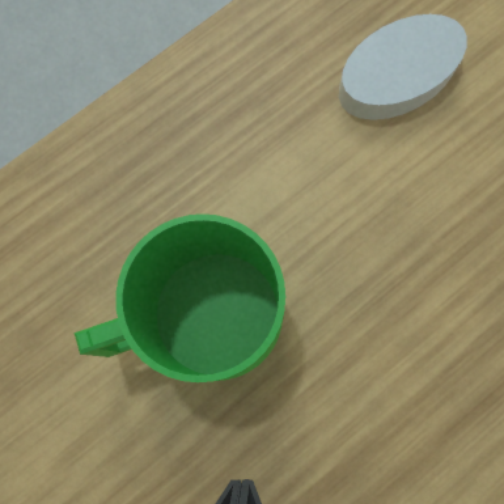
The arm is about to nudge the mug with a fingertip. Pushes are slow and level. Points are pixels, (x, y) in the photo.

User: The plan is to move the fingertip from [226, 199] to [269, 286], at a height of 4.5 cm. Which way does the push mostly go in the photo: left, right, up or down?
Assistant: down

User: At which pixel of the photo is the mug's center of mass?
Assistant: [202, 311]

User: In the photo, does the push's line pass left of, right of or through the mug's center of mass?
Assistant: Right of it

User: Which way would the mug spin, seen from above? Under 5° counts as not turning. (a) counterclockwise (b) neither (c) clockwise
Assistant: c
